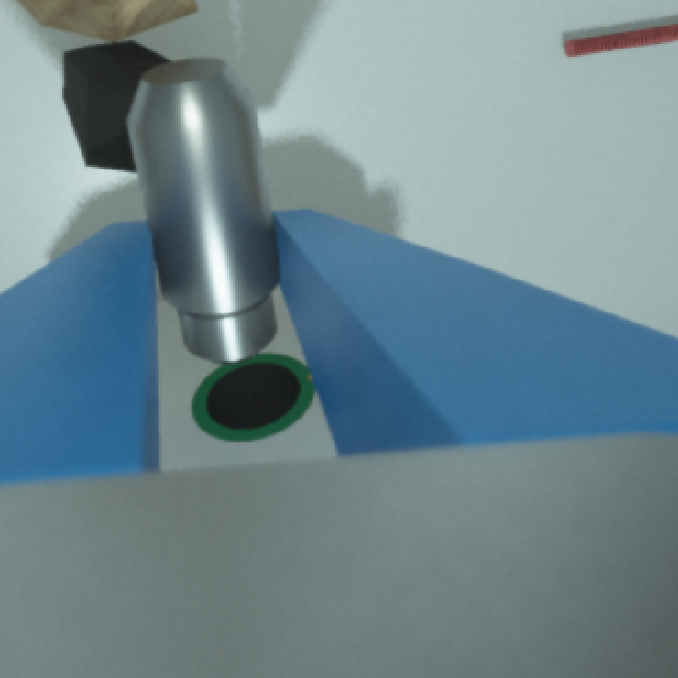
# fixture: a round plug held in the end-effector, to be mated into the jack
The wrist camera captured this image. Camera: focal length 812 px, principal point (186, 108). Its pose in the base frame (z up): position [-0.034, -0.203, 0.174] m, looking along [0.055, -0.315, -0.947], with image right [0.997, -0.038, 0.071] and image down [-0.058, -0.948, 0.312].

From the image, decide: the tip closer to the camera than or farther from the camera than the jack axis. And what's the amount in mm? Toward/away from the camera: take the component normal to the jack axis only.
3 mm farther
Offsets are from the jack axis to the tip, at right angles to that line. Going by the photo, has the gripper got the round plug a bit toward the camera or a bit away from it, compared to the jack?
A bit away from the camera, 3 mm.
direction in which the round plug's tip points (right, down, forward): [0.17, 0.93, 0.32]
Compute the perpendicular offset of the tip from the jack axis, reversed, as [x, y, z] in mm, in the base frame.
[1.1, 0.3, 2.6]
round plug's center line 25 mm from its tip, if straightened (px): (198, 229)
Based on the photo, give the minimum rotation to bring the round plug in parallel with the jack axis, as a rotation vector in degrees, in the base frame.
[0, 0, 6]
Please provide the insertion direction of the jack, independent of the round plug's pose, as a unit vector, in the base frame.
[0.22, -0.97, 0.00]
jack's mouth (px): (252, 394)
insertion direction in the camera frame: [0.26, 0.91, 0.32]
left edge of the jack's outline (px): (206, 408)
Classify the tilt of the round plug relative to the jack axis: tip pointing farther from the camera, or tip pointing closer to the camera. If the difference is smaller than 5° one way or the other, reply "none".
none
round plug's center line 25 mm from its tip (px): (211, 226)
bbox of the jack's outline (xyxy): [205, 362, 300, 430]
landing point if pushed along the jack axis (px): (244, 387)
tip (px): (231, 343)
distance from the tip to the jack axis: 3 mm
